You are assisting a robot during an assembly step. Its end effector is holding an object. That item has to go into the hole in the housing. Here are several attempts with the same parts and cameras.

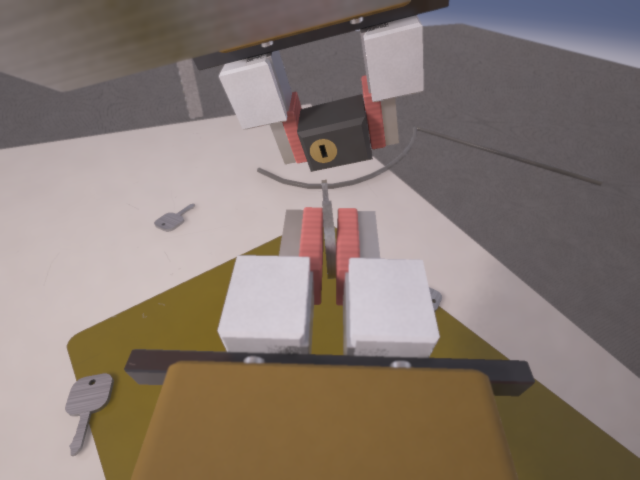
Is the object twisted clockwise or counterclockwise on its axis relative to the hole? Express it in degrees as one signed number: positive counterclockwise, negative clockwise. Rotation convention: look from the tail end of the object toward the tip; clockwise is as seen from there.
-12
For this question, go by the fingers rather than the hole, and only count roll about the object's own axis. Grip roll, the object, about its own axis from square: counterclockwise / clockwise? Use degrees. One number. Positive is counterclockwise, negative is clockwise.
3
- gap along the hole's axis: 0.0186 m

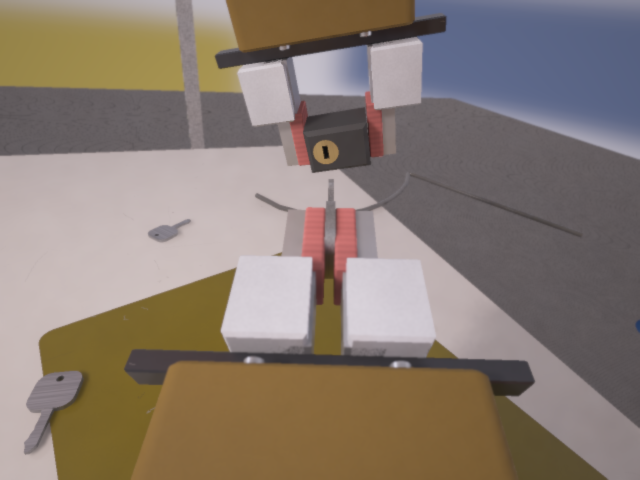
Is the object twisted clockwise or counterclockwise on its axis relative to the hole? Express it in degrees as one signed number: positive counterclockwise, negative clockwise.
-11
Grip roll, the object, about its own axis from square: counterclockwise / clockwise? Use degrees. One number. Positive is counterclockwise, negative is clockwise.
0
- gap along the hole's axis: 0.0277 m

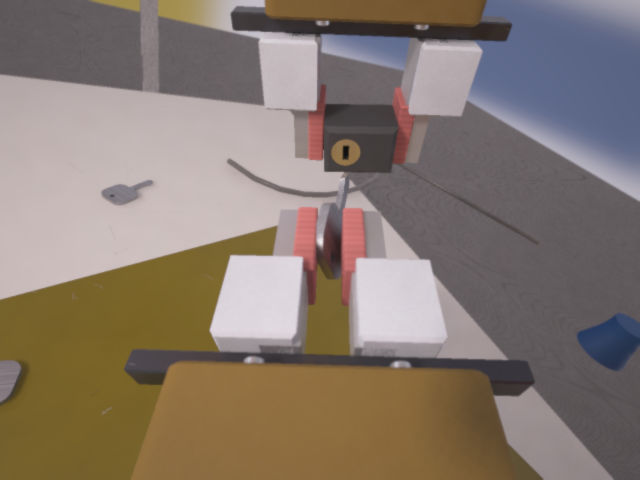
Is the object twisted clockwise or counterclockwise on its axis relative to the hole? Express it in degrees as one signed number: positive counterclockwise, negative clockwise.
16
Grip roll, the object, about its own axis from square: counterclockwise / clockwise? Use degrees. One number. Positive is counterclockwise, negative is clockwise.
17
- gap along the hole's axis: 0.0102 m

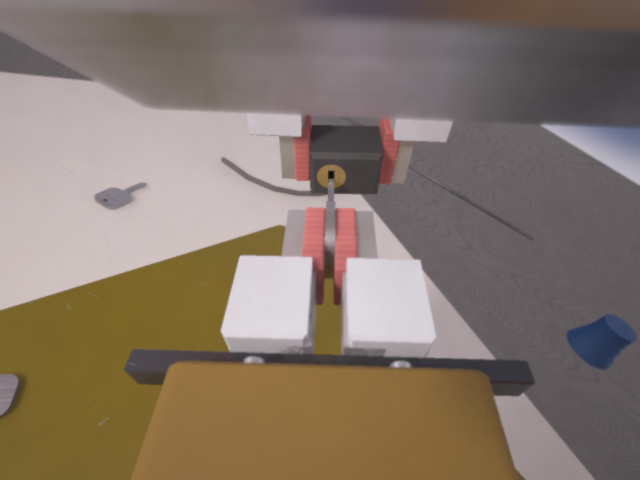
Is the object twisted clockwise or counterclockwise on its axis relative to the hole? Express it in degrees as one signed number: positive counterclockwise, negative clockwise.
0
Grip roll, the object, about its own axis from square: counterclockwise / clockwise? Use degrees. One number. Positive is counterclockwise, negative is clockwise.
0
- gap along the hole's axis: 0.0026 m

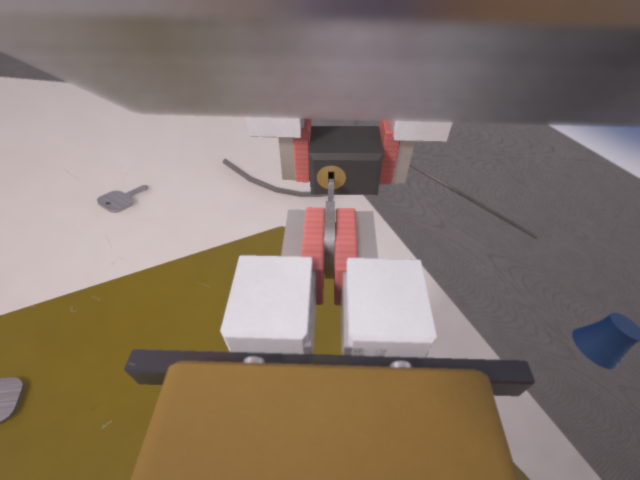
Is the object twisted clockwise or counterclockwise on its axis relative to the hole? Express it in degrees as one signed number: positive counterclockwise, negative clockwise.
0
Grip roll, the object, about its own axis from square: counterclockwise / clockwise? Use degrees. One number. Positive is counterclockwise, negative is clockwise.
1
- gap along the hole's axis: 0.0017 m

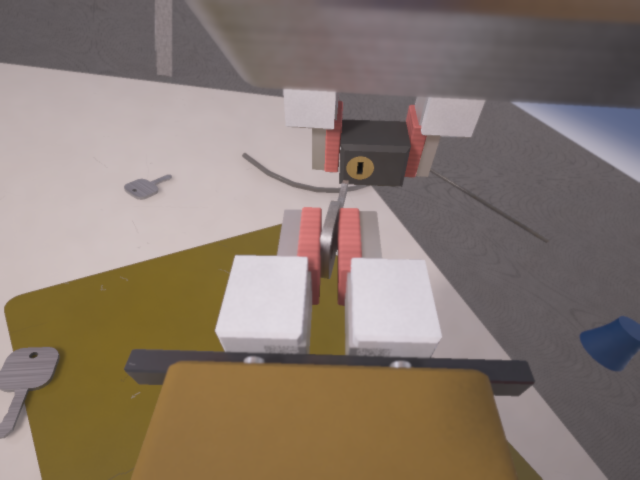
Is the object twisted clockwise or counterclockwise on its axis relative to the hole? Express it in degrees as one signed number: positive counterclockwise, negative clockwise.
0
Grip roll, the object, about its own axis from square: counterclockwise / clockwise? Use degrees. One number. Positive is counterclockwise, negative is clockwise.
0
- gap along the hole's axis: 0.0135 m

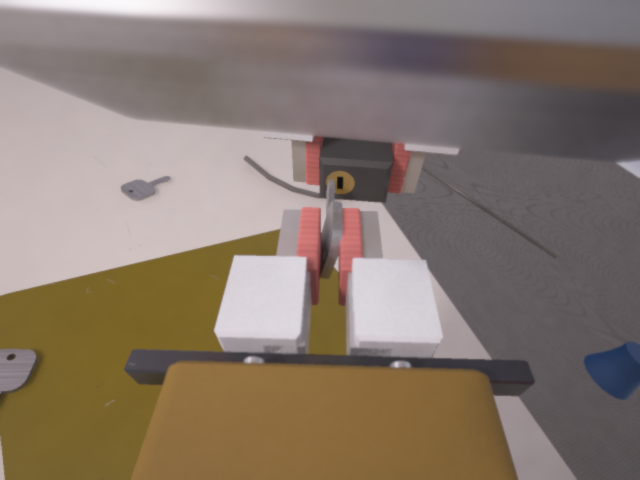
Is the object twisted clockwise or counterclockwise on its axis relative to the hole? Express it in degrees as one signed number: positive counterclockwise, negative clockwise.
-12
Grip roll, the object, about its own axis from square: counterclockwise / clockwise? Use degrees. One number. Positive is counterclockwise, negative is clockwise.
-12
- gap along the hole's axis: 0.0023 m

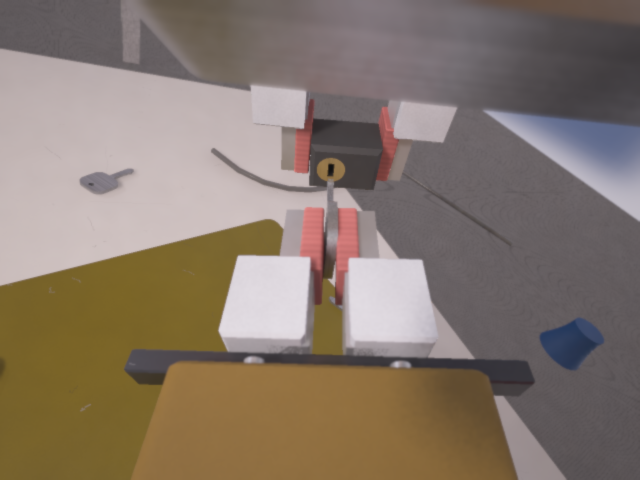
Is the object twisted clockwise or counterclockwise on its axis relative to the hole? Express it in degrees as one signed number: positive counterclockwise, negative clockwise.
0
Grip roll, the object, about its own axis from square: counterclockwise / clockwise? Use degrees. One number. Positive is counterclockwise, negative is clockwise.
-4
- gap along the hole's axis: 0.0073 m
